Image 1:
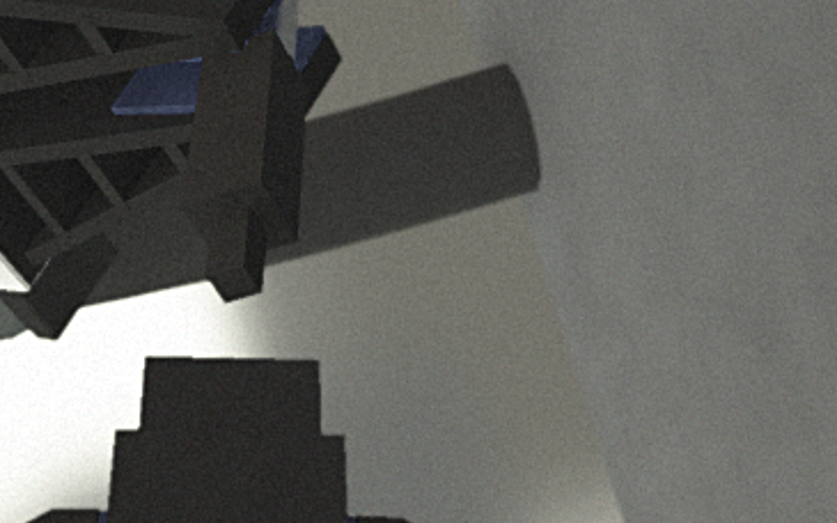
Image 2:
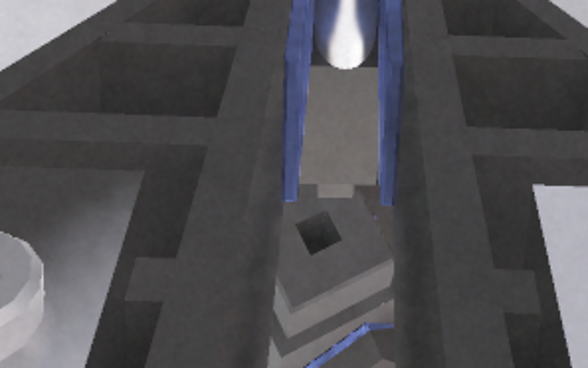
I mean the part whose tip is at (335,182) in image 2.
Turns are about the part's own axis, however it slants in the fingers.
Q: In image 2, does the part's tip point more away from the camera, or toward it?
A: away

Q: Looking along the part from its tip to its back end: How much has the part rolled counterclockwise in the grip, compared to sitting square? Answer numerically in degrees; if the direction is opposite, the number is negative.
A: -2

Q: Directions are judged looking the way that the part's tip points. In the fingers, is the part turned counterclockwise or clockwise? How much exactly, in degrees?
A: counterclockwise, 2°
